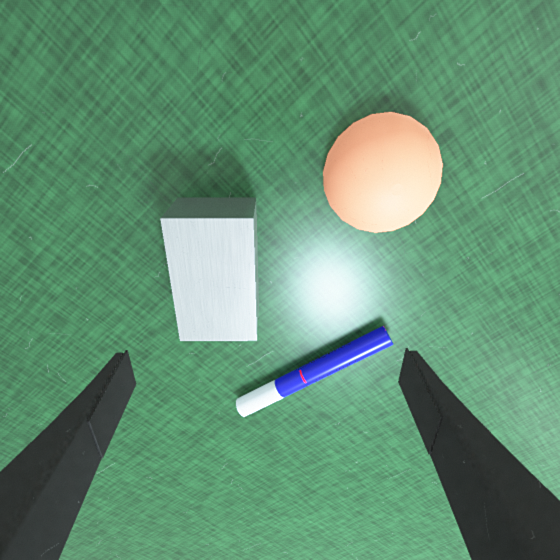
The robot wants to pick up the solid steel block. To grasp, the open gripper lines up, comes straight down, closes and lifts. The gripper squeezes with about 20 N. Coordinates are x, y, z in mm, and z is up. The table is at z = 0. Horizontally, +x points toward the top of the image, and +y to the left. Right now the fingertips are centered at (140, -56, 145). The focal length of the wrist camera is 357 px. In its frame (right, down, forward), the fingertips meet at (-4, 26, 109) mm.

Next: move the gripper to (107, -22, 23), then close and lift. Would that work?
Yes
